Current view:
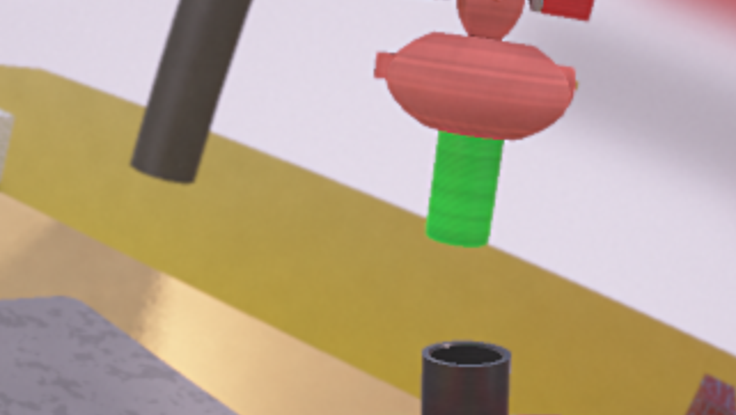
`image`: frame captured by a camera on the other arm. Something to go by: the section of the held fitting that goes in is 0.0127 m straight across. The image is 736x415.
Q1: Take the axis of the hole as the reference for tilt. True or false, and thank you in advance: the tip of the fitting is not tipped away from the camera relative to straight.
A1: False
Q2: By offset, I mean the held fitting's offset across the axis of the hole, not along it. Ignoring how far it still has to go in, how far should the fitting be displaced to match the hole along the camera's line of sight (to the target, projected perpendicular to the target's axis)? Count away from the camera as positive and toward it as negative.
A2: -3 mm
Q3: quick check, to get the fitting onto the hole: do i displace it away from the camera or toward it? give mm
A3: toward the camera, 3 mm
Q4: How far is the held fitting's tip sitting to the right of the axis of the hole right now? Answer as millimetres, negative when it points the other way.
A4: -2
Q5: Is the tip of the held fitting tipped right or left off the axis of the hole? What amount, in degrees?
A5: left, 7°
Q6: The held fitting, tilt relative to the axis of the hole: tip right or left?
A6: left
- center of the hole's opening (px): (466, 353)
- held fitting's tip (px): (456, 238)
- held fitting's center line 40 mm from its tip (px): (484, 33)
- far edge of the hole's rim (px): (466, 343)
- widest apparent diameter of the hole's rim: 71 px
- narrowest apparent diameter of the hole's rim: 20 px
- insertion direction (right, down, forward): [0.01, 0.96, 0.27]
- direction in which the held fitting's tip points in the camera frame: [-0.10, 0.93, 0.36]
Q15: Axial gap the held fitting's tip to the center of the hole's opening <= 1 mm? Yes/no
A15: no
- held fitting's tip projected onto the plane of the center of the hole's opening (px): (454, 348)
